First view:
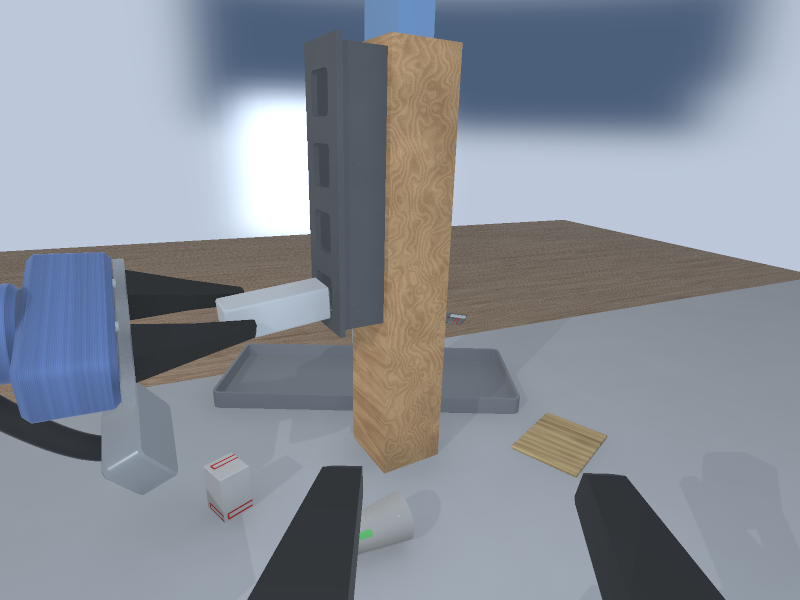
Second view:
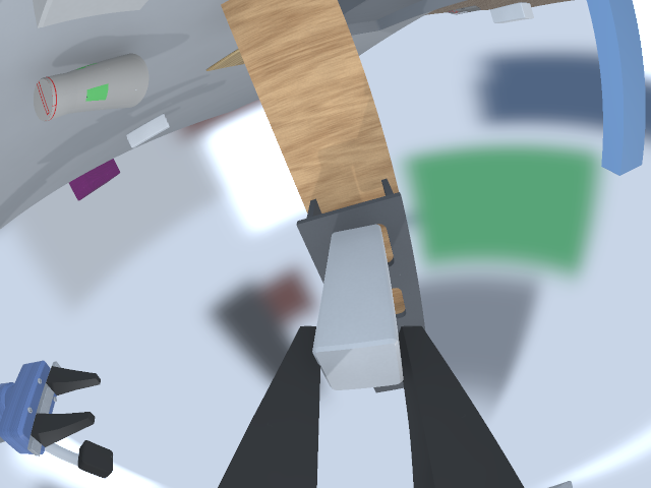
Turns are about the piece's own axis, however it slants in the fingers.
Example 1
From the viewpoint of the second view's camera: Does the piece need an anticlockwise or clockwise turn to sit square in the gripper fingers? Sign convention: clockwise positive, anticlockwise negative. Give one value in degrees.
16.9
